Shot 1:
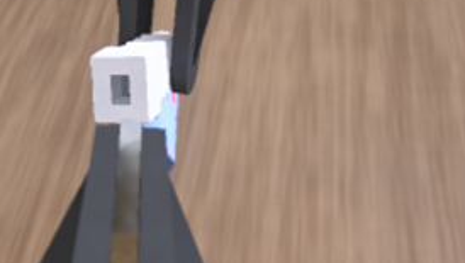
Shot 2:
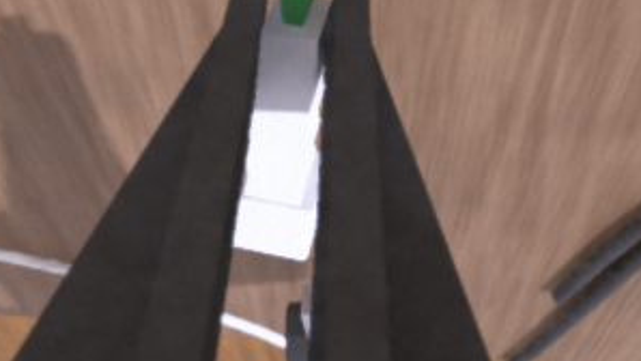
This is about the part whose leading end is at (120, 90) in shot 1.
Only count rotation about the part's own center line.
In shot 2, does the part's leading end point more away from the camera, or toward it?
away
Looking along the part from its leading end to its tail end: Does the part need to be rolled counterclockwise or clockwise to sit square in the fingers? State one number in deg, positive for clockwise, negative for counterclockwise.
7.8
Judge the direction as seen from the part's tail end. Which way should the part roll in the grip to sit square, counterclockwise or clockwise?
counterclockwise
